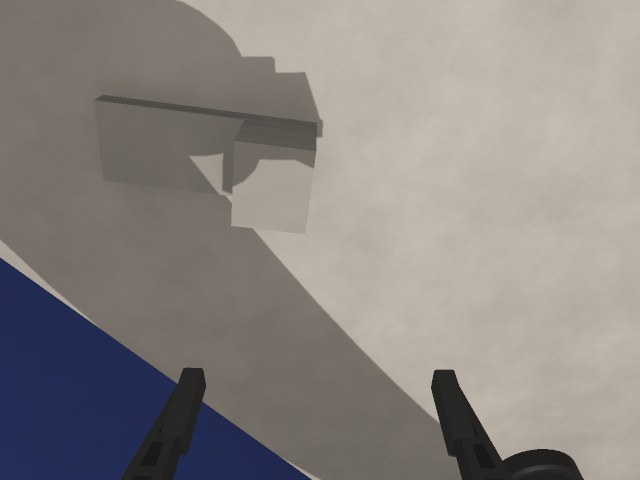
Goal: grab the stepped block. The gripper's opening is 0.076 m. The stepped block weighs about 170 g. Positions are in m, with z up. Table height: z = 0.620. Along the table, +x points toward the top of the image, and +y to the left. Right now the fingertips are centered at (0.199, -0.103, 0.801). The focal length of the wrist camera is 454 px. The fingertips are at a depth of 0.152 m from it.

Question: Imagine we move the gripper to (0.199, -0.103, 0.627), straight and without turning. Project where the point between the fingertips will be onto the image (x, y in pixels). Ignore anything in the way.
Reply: (320, 174)

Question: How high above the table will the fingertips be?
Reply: 0.007 m

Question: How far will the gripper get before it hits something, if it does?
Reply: About 0.130 m
